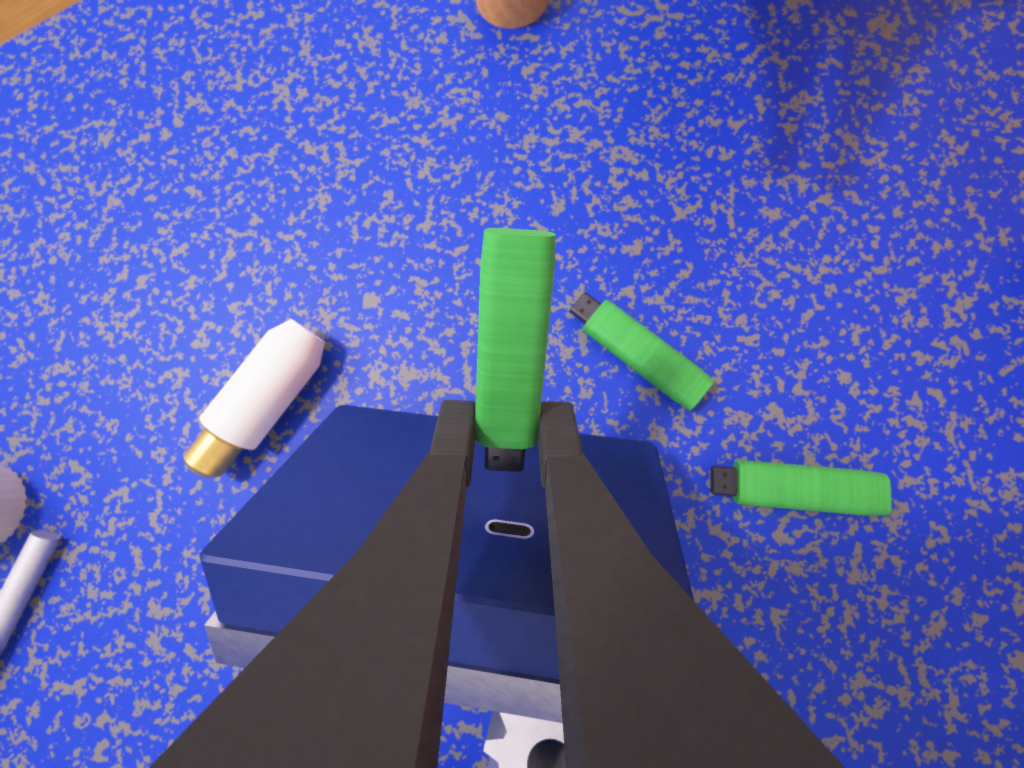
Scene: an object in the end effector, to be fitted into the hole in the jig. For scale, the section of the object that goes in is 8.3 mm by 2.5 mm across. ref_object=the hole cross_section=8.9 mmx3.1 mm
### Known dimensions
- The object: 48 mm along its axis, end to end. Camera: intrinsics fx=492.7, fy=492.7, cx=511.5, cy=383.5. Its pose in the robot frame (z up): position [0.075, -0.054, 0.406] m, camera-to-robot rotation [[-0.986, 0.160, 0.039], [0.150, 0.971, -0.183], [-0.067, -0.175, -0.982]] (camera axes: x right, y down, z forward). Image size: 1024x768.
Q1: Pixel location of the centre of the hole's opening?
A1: (509, 529)
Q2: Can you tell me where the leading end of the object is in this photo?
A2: (504, 468)
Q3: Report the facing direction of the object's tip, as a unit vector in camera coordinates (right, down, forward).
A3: [-0.06, 0.89, 0.44]
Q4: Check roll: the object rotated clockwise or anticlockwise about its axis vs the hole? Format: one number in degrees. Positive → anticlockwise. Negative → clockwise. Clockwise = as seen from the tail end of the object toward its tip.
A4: 7.6
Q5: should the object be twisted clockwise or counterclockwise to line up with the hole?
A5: clockwise
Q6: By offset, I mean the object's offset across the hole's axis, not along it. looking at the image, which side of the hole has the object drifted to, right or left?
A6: left
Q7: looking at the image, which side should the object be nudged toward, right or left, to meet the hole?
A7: right
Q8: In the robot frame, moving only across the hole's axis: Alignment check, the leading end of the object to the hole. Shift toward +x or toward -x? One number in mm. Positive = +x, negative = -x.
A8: -1.5
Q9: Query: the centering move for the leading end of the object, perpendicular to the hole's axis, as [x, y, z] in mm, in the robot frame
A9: [-1.5, 4.5, 5.4]
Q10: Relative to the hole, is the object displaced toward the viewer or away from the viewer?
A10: Away from the viewer
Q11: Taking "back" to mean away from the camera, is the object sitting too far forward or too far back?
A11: too far back
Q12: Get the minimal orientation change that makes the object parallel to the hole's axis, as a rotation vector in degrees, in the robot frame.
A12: [0, 0, 0]
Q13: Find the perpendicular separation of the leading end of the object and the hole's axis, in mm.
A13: 7.2
